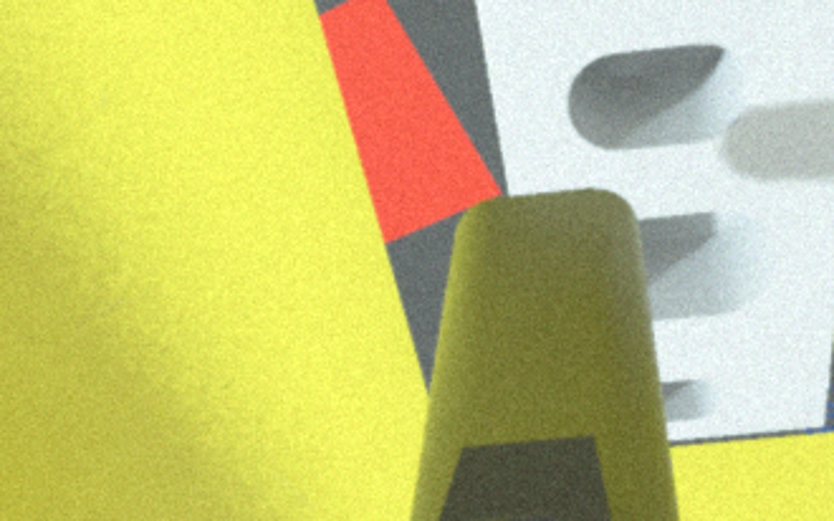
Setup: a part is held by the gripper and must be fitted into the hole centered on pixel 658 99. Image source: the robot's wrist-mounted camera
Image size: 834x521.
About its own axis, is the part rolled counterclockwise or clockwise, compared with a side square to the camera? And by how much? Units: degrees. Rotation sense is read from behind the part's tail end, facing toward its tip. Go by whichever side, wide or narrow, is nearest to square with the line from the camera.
Counterclockwise, 8 degrees
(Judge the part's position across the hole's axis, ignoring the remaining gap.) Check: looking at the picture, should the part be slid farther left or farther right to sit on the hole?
Farther right
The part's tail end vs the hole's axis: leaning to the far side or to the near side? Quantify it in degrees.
Near side, 6 degrees
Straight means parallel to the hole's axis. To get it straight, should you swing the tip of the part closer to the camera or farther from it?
closer
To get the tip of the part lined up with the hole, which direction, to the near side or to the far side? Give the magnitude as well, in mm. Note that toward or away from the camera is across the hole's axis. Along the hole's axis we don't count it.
Near side, 3 mm
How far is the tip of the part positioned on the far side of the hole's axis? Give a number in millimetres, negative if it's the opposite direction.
3
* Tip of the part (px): [547, 236]
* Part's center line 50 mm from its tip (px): [545, 408]
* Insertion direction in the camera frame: [-0.03, -0.71, 0.70]
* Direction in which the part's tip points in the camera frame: [-0.02, -0.63, 0.78]
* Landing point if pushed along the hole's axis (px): [545, 123]
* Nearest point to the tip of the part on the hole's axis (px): [678, 209]
